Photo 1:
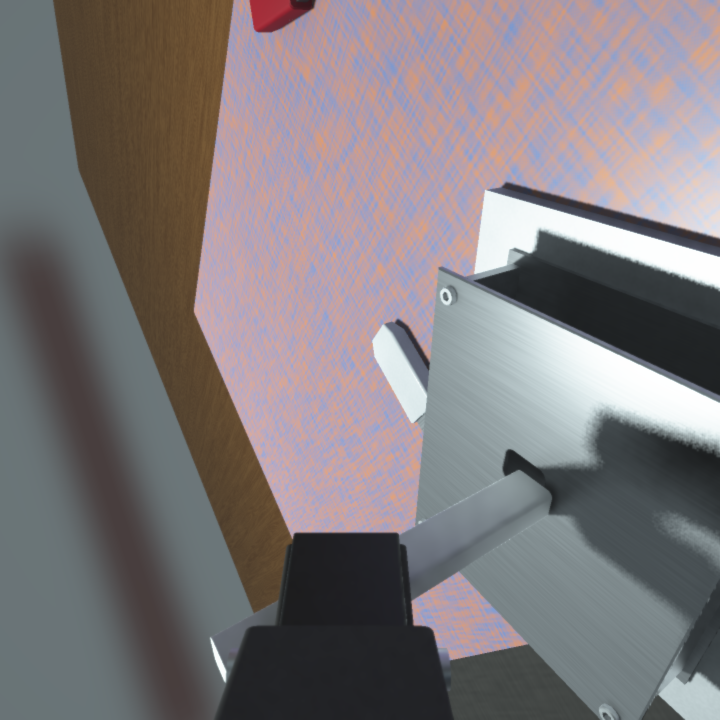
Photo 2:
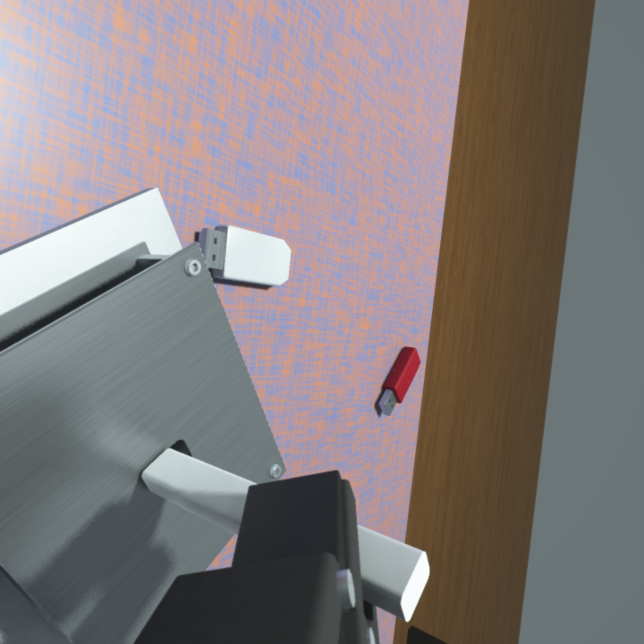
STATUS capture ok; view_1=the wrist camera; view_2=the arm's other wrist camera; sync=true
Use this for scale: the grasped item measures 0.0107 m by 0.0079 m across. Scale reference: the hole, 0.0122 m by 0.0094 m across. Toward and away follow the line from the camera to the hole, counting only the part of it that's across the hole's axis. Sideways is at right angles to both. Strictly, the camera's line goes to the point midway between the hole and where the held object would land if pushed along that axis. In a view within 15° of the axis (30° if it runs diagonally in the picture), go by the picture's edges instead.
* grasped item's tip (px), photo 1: (531, 492)
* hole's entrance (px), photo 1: (522, 474)
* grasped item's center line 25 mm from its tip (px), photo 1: (452, 539)
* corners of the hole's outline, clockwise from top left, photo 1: (506, 446), (546, 475), (539, 504), (501, 474)
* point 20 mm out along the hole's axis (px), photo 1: (461, 509)
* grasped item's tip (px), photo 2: (161, 469)
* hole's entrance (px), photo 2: (172, 463)
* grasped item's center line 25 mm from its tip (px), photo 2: (223, 498)
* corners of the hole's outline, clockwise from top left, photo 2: (149, 466), (182, 436), (194, 459), (163, 490)
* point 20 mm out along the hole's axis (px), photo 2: (220, 483)
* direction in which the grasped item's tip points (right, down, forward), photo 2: [-0.81, -0.10, 0.58]
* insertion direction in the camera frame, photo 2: [-0.81, -0.10, 0.58]
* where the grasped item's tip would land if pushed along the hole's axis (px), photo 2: (158, 468)
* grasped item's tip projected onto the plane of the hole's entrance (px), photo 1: (534, 491)
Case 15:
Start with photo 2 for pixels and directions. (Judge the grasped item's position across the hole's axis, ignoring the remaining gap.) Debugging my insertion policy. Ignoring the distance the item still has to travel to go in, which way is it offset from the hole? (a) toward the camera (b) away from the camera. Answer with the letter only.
a
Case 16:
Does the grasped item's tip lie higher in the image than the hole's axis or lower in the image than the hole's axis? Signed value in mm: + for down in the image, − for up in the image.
+2.8
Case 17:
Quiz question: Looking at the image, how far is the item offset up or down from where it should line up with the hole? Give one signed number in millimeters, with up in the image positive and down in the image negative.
-2.8 mm
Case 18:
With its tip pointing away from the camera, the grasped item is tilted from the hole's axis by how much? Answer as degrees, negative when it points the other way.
0
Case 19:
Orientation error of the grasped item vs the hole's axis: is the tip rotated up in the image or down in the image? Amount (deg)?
0°
